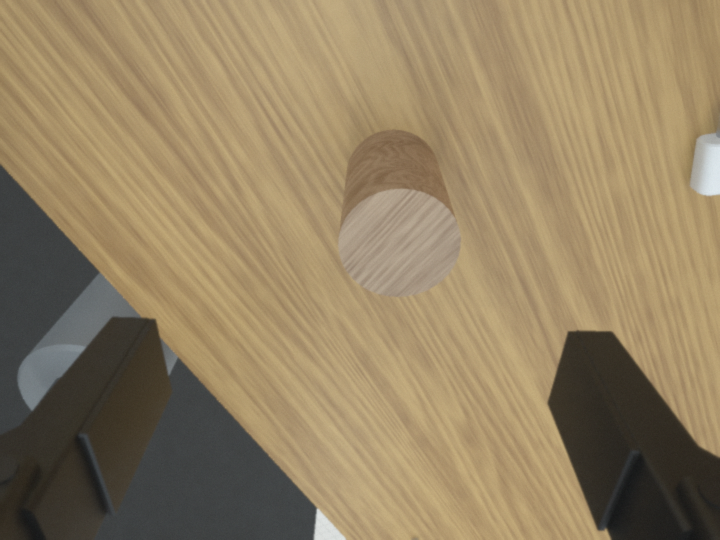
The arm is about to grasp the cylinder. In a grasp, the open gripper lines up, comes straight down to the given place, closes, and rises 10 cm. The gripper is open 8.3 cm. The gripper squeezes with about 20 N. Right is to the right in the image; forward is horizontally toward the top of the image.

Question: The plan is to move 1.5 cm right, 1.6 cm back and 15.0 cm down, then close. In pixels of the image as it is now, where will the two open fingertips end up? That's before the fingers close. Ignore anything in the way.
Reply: [310, 175] and [485, 179]

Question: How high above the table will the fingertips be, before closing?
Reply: 4.2 cm

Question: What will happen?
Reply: It's held firmly, and lifts cleanly.
